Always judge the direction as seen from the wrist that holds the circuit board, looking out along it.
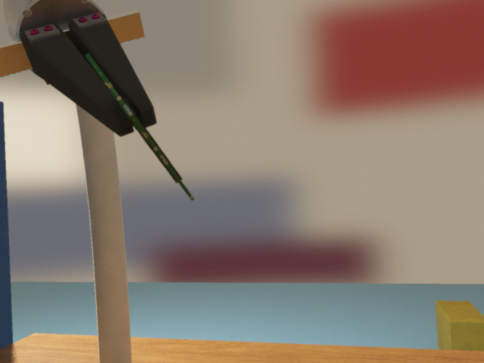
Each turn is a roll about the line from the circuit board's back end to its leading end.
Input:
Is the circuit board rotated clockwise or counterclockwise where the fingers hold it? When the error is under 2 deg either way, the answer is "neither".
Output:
Clockwise

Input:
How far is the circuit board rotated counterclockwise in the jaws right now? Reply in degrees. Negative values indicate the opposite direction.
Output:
-19.0
